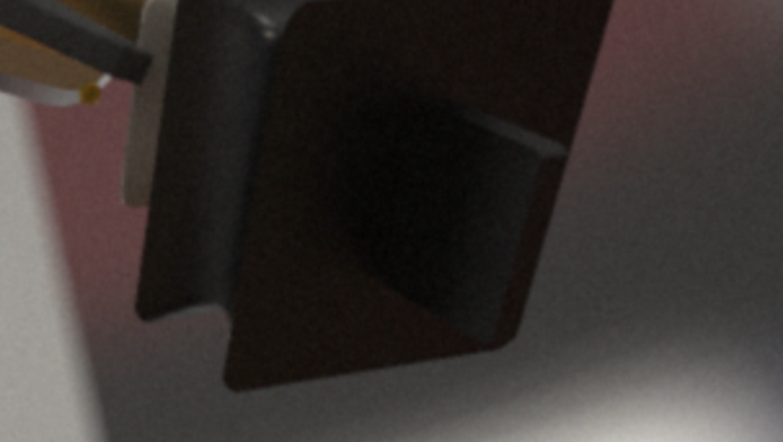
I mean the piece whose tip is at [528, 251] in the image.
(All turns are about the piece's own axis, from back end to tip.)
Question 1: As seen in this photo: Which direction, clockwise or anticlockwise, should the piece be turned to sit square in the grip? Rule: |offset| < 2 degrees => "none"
Clockwise
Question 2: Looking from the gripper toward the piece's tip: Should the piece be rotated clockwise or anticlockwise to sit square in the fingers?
Anticlockwise
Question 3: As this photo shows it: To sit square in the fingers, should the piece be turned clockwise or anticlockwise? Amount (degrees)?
18 degrees clockwise
